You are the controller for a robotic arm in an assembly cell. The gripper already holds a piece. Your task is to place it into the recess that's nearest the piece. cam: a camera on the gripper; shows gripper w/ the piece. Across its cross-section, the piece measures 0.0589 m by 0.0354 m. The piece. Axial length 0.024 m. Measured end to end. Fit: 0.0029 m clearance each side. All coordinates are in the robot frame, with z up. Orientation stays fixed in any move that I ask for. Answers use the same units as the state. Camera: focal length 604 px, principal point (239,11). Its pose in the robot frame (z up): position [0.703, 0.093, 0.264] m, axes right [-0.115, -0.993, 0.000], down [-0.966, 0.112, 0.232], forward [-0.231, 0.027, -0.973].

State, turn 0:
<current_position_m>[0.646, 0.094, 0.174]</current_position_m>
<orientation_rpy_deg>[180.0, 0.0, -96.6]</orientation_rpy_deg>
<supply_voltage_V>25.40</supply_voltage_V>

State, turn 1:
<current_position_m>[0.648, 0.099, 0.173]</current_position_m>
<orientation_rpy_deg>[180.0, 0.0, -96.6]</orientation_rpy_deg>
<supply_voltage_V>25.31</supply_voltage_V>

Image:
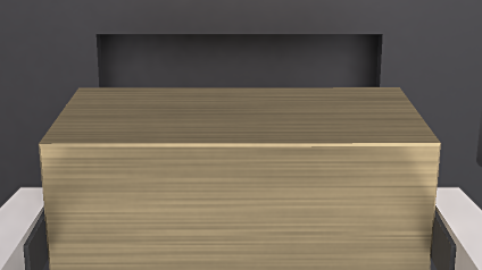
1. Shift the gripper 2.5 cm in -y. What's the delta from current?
[0.000, -0.025, 0.000]
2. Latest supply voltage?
25.31 V
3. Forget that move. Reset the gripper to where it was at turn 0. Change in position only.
[-0.002, -0.005, 0.001]
